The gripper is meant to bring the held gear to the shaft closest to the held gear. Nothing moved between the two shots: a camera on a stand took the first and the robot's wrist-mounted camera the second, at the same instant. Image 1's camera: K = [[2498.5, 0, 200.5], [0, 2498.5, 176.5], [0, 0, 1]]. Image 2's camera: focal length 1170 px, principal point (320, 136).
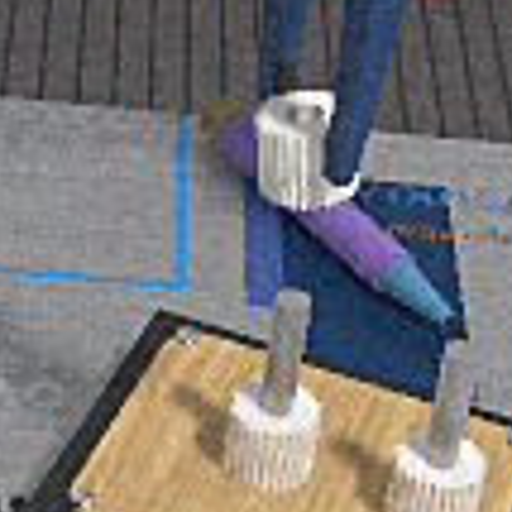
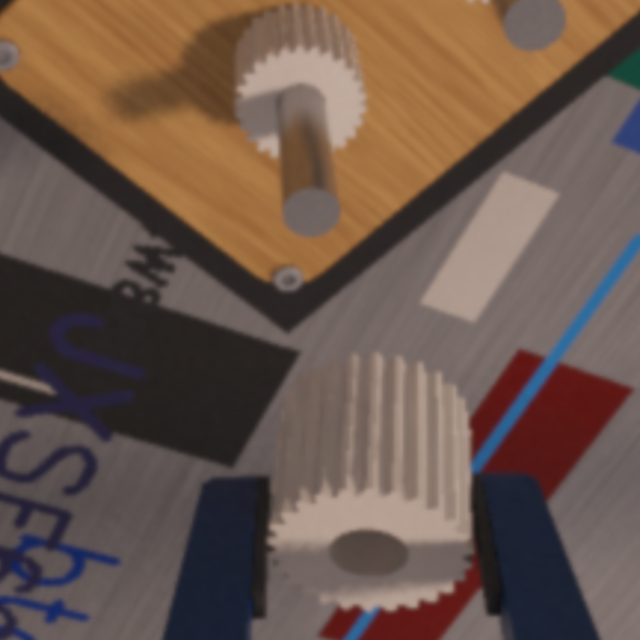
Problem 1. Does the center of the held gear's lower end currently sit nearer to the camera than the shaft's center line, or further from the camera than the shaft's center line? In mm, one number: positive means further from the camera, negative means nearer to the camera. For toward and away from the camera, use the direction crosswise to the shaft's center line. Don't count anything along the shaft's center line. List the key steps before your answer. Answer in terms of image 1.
Image 1: leading end at (308, 184), shaft at (293, 299)
Image 2: leading end at (374, 417), shaft at (311, 212)
Let g be the gap along the axis, d the offset away from image 1's camera, and s the offset to the right in image 1
s ≈ -0.9 mm
In image 1 it looks 30.1 mm out along the axis: 0.81 g + 0.59 d = 30.1
In image 2 it looks 28.5 mm out along the axis: 0.56 g - 0.5 d - 0.66 s = 28.5
Solving: g = 42.9 mm, d = -7.8 mm
So: -7.8

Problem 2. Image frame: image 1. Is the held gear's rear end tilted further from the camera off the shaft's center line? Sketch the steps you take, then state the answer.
If it were straight, the held gear would be seen about 57° from end-on
It's seen about 60° from end-on
Its rear end leans 60 - 57 = 3° further from the camera, so its leading end points nearer to the camera
So: Yes

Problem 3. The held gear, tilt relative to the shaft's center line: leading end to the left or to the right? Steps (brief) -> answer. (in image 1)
Leading end at (308, 184)
20 mm back along its center line: (305, 117)
If it were straight, that would be at (319, 119)
The difference has a component of 13.7 px to the left
At about 3.92 px/mm, that's 13.7 / 3.92 = 3.5 mm
Its rear end leans asin(3.5 / 20) = 10° that way, so its leading end points to the right
So: Right

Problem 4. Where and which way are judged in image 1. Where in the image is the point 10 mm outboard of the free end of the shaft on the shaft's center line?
(298, 270)

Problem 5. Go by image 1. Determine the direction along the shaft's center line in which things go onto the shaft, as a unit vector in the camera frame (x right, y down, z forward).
[-0.11, 0.83, 0.55]

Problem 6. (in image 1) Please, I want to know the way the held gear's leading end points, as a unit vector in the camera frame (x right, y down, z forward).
[0.06, 0.86, 0.50]

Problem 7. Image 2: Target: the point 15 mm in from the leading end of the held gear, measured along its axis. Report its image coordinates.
(370, 511)

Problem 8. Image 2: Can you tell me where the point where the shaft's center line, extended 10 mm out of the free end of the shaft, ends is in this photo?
(314, 247)

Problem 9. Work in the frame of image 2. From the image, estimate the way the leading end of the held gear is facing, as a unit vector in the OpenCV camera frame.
[0.07, -0.60, 0.80]

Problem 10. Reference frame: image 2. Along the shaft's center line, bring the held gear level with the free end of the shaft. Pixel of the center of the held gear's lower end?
(348, 237)

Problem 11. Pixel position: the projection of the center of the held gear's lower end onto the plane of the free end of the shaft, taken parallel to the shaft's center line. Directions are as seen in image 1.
(287, 316)

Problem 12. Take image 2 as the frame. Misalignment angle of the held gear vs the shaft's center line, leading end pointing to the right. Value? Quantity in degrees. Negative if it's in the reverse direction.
+8

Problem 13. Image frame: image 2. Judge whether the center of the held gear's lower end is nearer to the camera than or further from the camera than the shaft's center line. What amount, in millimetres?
5.7 mm further
